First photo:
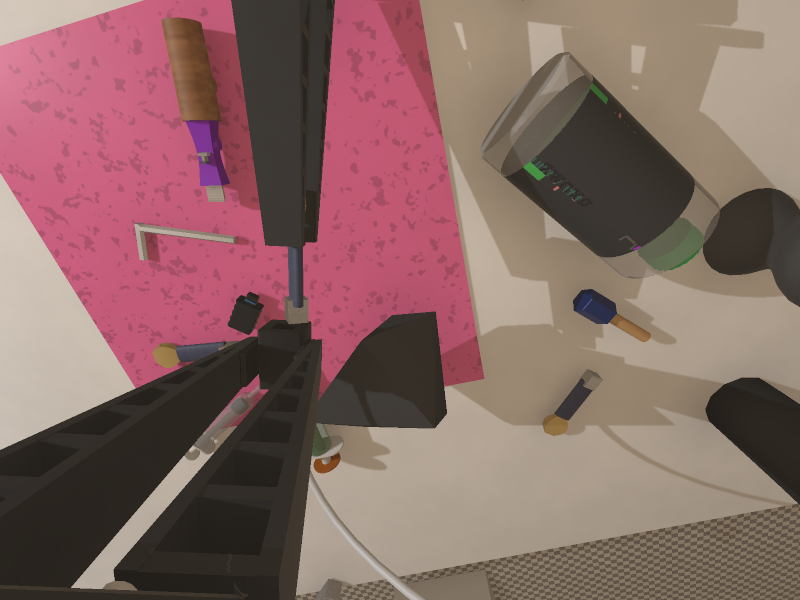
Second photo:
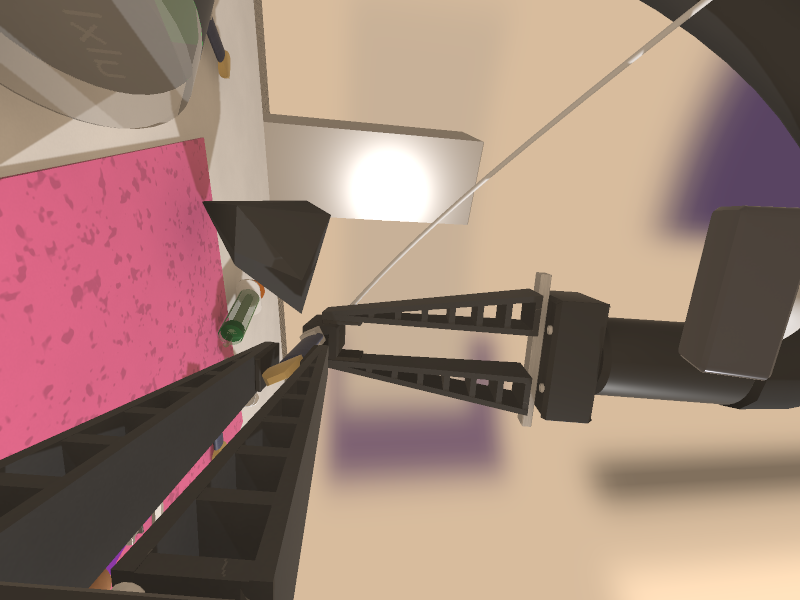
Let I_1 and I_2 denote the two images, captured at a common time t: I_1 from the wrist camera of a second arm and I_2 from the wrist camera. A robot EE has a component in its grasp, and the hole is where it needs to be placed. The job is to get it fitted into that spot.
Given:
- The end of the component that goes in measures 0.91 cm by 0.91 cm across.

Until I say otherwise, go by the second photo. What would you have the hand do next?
Turn the component 26.4 degrees clockwise, as seen from its rear end. Move the component 1.5 mm to the right and 4.7 mm toward the bottom of the picture. Then guide it straight in.
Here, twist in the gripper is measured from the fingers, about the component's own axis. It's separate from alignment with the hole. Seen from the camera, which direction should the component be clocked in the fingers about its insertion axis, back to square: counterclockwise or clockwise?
clockwise
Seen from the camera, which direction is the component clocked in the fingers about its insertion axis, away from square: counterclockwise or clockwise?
counterclockwise
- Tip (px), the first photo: (296, 320)
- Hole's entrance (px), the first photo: (285, 326)
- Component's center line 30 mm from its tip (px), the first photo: (295, 256)
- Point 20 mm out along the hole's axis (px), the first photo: (284, 283)
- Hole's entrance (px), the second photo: (319, 342)
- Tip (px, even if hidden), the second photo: (315, 335)
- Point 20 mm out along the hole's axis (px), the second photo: (309, 353)
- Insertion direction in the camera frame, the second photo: [0.05, -0.19, 0.98]
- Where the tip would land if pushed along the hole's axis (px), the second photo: (316, 334)
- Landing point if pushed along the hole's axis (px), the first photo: (296, 325)
